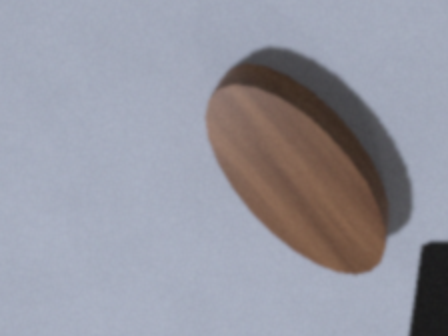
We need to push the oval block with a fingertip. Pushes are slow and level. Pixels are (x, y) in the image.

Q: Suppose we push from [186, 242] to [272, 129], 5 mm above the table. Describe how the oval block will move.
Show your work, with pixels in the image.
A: In the image, it goes mostly up.
The center of mass is at [303, 172]. Projected to the push's height, it's at [304, 166].
The push's line passes left of the center of mass.
Pushing up, left of the center of mass, turns it clockwise.
Answer: It slides, and turns clockwise by about 35° (seen from above).
